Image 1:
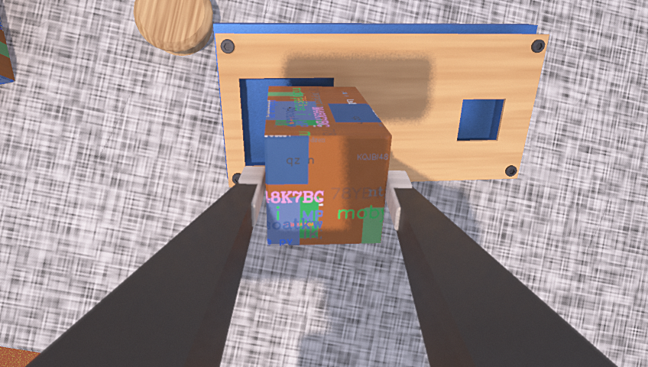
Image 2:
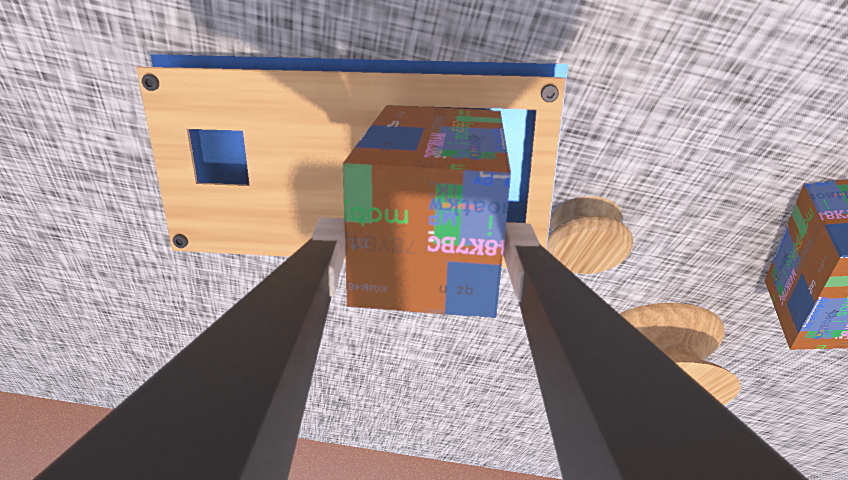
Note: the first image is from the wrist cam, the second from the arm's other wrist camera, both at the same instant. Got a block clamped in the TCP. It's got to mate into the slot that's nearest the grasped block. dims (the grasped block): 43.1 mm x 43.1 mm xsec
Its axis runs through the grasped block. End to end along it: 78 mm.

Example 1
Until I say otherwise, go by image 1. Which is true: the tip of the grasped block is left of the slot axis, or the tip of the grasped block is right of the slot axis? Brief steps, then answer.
Leading end at (311, 127), slot at (288, 123)
Gap along the axis ≈ 1.0 mm
Pushed straight in, it lands at (311, 127)
Its miss has a component of 22.5 px right
Scale that way ≈ 1.93 px/mm
Offset = 22.5 / 1.93 = 11.7 mm
So: right
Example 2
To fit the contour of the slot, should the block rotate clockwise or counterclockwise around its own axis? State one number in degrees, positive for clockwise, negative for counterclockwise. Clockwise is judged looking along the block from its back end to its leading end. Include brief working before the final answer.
Across its leading end, its midline runs from (271, 127) to (351, 127)
Matched to the slot, that would run from (271, 128) to (351, 127)
So it's rolled about 1° clockwise
So: -1
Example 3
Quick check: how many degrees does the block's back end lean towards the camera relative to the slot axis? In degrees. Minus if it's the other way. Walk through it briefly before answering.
If it were straight, the block would be seen about 18° from end-on
It's seen about 18° from end-on
Its back end leans 18 - 18 = 0°
So: 0
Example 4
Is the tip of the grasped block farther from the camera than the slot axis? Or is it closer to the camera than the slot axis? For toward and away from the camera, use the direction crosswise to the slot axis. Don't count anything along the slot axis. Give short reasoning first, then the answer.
Image 1: leading end at (311, 127), slot at (288, 123)
Image 2: leading end at (440, 162), slot at (471, 167)
Let g be the gap along the axis, d the offset away from image 1's camera, and s the offset to the right in image 1
s ≈ 11.7 mm
In image 1 it looks 2.8 mm out along the axis: 0.29 g + 0.95 d - 0.09 s = 2.8
In image 2 it looks -1.7 mm out along the axis: 0.3 g - 0.95 d + 0.12 s = -1.7
Solving: g = 1.3 mm, d = 3.7 mm
So: farther
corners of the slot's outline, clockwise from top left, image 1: (238, 78), (334, 77), (332, 164), (245, 167)
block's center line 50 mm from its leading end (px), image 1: (320, 164)
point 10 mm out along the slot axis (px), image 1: (288, 129)
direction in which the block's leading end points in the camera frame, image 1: [-0.09, -0.42, 0.90]
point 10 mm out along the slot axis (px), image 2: (470, 175)
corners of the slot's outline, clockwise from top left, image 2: (412, 106), (536, 109), (525, 224), (412, 219)
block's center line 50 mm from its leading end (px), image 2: (430, 208)
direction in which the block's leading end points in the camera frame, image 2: [0.09, -0.42, 0.90]
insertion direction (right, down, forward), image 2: [0.09, -0.42, 0.90]
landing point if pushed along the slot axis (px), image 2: (440, 161)
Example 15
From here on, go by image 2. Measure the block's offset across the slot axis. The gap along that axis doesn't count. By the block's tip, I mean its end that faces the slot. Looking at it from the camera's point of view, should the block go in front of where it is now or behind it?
behind
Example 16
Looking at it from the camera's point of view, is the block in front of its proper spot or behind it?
front
